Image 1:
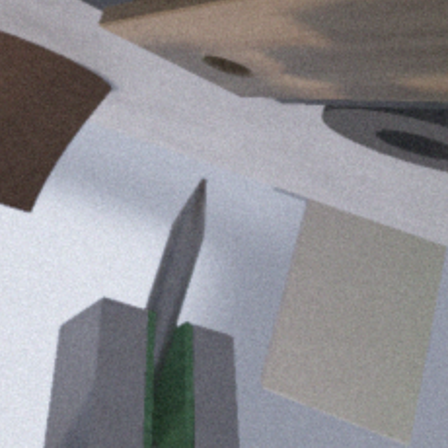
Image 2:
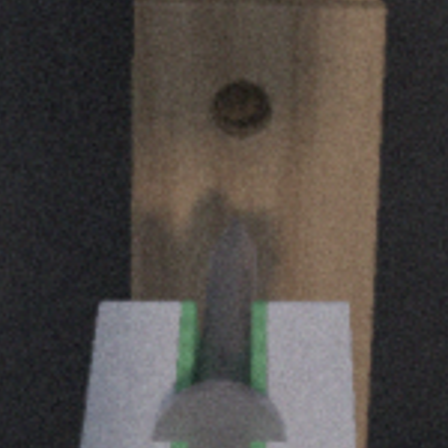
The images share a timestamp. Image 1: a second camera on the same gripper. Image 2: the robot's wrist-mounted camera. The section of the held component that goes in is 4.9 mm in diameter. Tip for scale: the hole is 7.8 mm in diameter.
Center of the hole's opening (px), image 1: (227, 66)
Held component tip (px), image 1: (204, 178)
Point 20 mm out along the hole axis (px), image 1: (187, 189)
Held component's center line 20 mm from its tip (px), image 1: (158, 322)
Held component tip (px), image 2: (236, 217)
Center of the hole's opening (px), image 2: (241, 111)
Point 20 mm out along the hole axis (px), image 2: (234, 193)
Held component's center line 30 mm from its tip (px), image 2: (221, 417)
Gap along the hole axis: 18.0 mm
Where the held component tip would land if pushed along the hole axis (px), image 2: (242, 141)
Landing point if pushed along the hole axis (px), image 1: (240, 65)
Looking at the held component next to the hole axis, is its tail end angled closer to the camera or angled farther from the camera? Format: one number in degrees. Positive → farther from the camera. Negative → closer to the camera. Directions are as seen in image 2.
0
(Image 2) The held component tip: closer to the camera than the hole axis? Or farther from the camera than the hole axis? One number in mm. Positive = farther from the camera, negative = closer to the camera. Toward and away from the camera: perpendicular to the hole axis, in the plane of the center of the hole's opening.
4.0
